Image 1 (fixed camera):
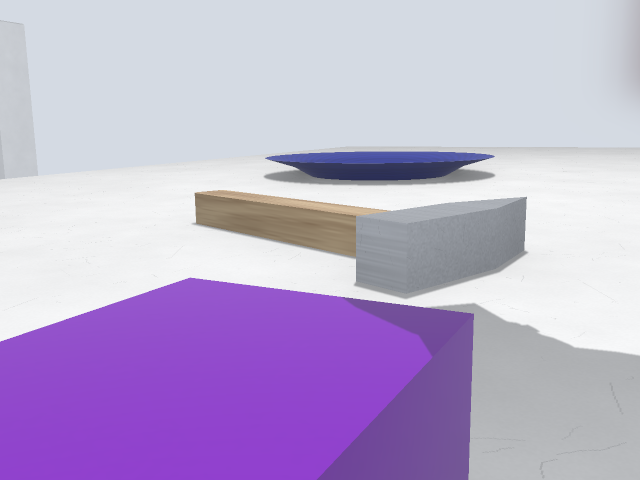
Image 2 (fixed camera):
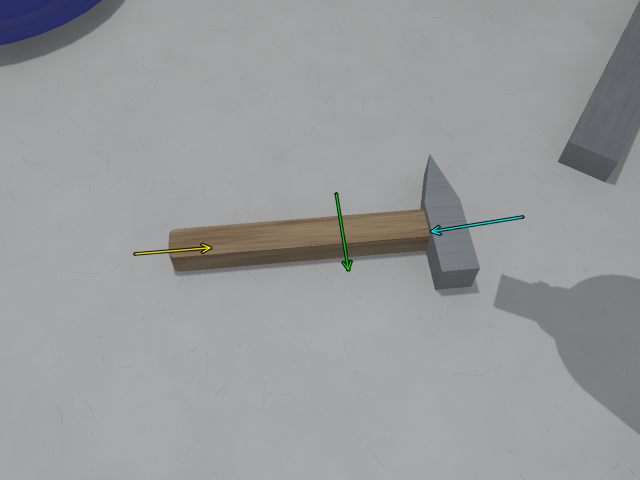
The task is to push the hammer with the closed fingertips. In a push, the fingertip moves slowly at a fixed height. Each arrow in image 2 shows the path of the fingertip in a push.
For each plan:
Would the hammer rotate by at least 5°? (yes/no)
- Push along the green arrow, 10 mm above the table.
yes
